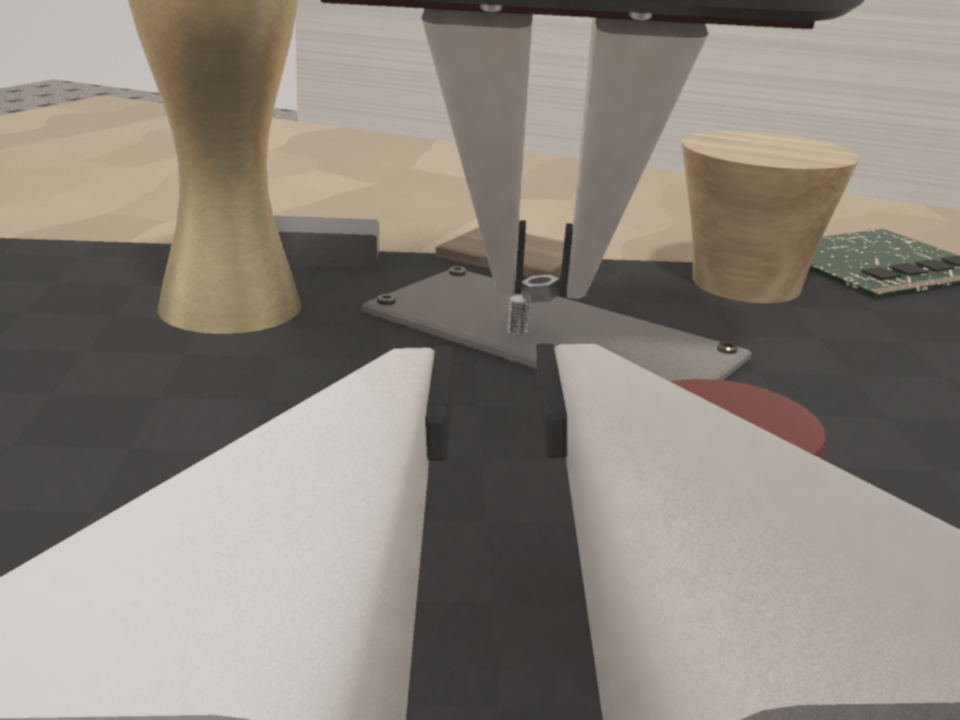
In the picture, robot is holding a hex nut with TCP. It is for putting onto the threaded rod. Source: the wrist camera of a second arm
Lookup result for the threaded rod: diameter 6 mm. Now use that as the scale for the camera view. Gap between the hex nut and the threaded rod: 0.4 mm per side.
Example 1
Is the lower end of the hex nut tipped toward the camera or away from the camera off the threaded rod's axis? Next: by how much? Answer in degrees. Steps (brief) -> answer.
Lower end at [541, 297]
10 mm back along its center line: [538, 264]
If it were straight, that would be at [544, 264]
The difference has a component of 0.3 px away from the camera
At about 1.09 px/mm, that's 0.3 / 1.09 = 0.3 mm
Its back end leans asin(0.3 / 10) = 2° that way, so its lower end points toward the camera
Answer: toward, 2°

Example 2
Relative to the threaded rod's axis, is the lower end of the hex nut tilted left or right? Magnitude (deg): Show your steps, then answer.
Lower end at [541, 297]
10 mm back along its center line: [538, 264]
If it were straight, that would be at [544, 264]
The difference has a component of 6.1 px left
At about 3.48 px/mm, that's 6.1 / 3.48 = 1.8 mm
Its back end leans asin(1.8 / 10) = 10° that way, so its lower end points right
Answer: right, 10°

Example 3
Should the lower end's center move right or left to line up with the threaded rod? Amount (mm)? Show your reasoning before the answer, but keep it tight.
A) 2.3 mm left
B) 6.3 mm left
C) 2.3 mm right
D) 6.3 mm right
Lower end at [541, 297], threaded rod at [519, 298]
Gap along the axis ≈ 1.1 mm
Pushed straight on, it lands at [541, 300]
Its miss has a component of 21.5 px right
Scale that way ≈ 3.42 px/mm
Offset = 21.5 / 3.42 = 6.3 mm
Answer: B

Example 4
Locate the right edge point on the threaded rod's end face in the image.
[529, 299]

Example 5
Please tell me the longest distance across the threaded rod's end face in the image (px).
20 px

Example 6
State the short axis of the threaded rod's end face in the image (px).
7 px

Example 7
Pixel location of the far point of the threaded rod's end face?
[520, 295]

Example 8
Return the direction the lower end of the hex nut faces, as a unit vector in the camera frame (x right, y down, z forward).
[0.13, 0.92, 0.36]
